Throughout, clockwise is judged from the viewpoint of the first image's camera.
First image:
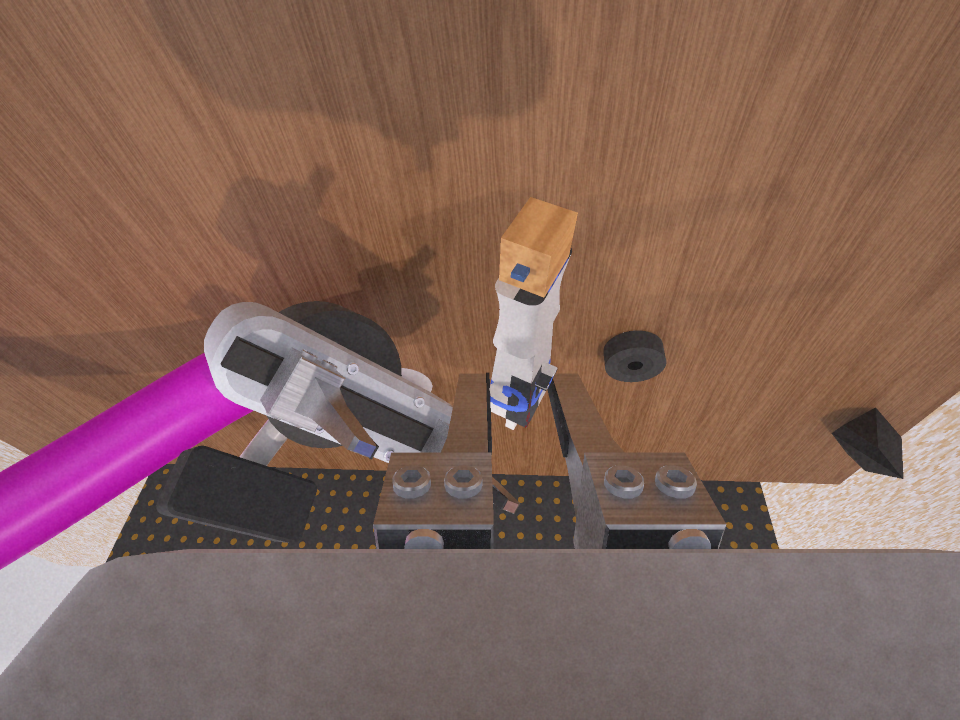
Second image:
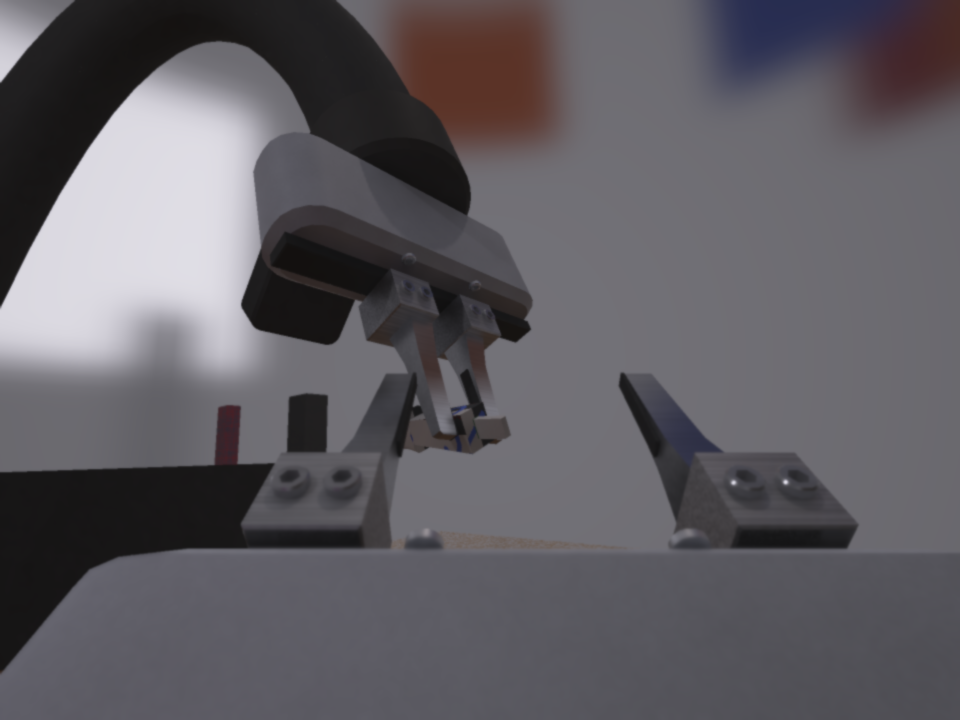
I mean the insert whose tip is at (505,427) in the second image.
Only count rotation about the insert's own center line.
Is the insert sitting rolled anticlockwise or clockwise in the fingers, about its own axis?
clockwise
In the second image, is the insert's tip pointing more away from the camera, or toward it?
toward
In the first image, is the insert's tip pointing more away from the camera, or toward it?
away
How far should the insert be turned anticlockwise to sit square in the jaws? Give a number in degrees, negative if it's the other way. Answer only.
27.7
